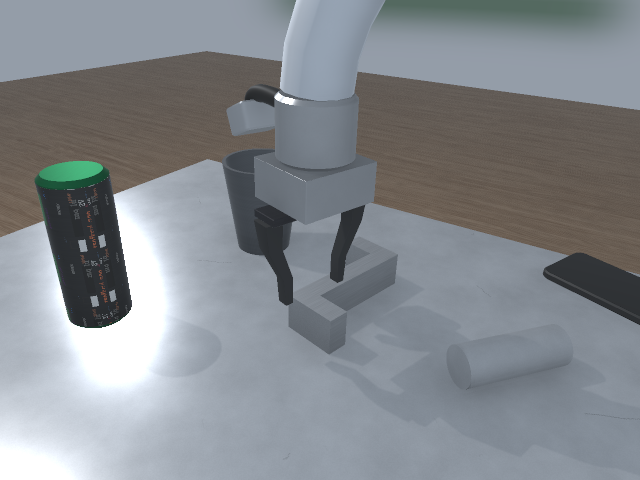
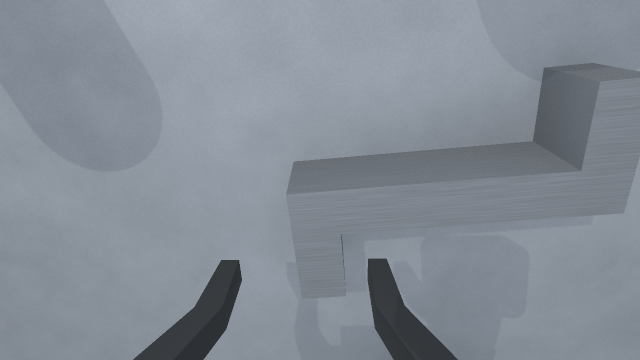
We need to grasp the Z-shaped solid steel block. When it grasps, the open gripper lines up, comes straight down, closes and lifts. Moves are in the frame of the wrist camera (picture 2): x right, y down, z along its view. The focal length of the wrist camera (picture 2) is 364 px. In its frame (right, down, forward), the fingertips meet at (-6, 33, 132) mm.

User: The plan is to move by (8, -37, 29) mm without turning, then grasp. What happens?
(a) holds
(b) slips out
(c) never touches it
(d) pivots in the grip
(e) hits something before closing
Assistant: e
